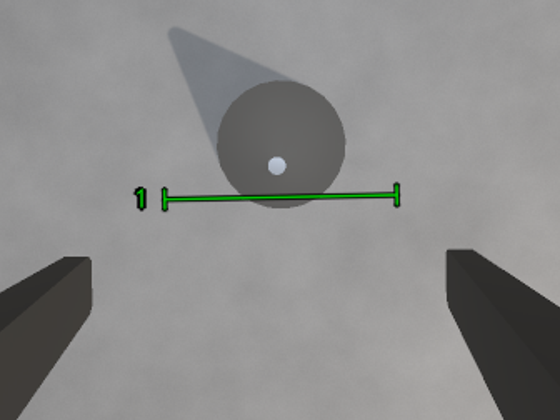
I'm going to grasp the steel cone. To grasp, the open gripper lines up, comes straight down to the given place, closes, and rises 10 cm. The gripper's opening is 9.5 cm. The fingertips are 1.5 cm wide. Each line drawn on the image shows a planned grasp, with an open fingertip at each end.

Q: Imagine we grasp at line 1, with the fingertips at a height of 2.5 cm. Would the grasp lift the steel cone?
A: No.
